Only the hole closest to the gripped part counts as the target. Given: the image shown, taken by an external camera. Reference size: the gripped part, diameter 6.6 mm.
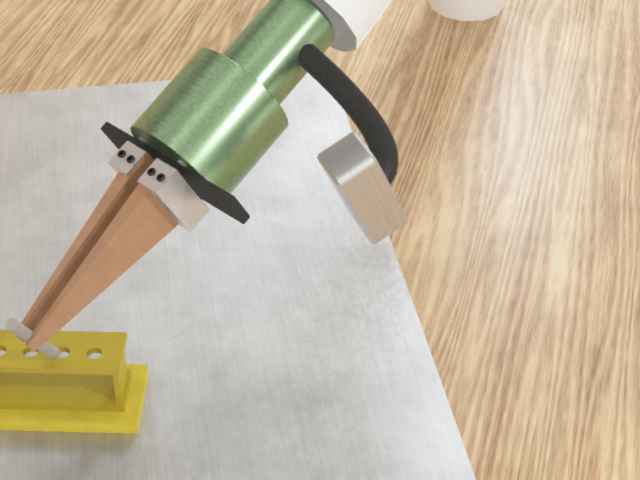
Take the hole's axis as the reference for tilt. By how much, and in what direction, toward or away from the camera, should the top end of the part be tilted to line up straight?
28° away from the camera
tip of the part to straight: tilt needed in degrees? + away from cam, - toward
-28°
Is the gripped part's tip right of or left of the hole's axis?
left
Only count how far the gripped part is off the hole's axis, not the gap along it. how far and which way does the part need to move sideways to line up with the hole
4.3 mm right
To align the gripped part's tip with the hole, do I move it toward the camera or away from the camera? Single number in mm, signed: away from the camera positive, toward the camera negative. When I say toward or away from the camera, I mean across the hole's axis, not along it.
2.9
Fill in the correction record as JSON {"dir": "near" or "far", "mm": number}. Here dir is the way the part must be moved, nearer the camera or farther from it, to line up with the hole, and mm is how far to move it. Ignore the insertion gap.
{"dir": "far", "mm": 2.9}
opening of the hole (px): (62, 352)
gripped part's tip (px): (54, 353)
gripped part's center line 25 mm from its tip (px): (39, 343)
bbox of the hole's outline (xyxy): [54, 346, 70, 357]
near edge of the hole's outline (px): (63, 357)
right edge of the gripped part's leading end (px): (60, 351)
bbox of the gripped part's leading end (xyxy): [49, 347, 60, 359]
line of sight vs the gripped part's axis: 24°
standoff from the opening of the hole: 3.0 mm
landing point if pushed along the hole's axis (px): (55, 357)
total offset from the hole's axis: 5.2 mm
